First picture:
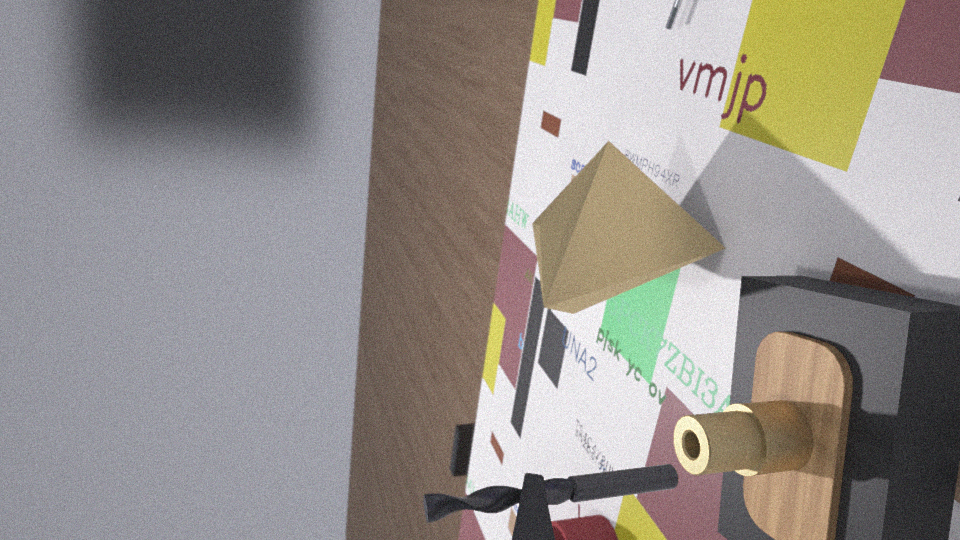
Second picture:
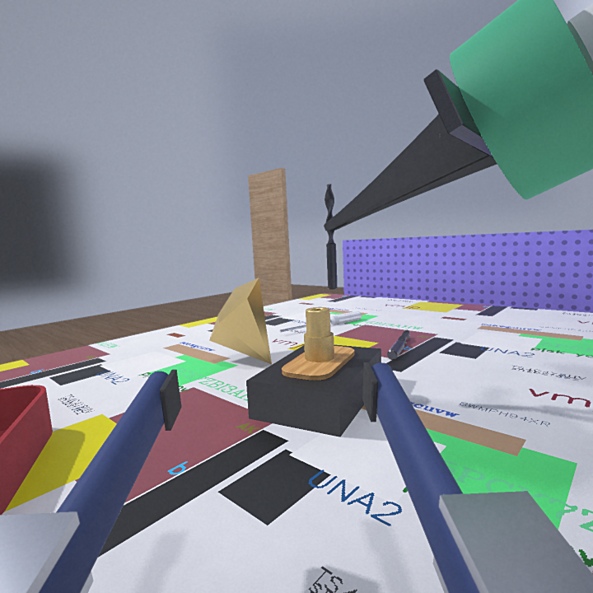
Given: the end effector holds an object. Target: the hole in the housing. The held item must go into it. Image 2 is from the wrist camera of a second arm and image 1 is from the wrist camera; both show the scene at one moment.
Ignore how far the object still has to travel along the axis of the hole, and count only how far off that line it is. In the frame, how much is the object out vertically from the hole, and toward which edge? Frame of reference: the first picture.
7.8 mm, toward the bottom edge
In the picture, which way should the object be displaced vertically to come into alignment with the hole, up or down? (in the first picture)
Up
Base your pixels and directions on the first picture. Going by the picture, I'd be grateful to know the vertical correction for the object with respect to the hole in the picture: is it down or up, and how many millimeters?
Up, 7.8 mm
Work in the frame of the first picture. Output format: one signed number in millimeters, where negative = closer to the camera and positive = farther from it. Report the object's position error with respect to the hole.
-10.6
